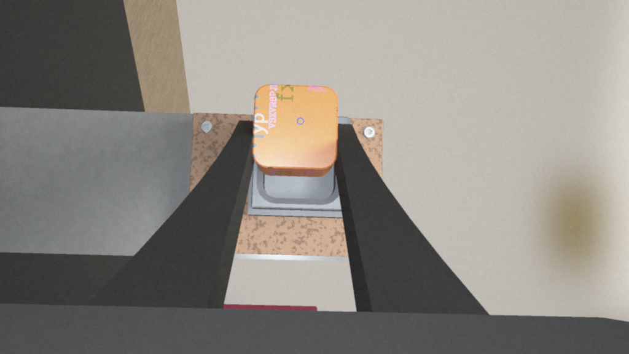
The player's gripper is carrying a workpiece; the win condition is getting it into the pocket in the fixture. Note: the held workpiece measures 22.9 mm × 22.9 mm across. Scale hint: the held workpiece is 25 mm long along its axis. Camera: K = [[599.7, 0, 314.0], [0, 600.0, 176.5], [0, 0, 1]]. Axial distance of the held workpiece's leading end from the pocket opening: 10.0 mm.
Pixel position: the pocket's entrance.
(300, 161)
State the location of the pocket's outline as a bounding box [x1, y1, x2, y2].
[262, 124, 337, 199]
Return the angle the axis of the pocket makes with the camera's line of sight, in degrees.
6 deg
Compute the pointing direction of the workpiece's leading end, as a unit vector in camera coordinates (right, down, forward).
[-0.04, 0.09, 1.00]
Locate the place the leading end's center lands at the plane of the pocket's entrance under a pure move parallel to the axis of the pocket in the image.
(295, 144)
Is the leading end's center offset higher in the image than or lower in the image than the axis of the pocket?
Higher
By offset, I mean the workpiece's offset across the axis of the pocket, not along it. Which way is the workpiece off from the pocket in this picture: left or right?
left
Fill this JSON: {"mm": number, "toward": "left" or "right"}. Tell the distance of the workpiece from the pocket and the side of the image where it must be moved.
{"mm": 2, "toward": "right"}
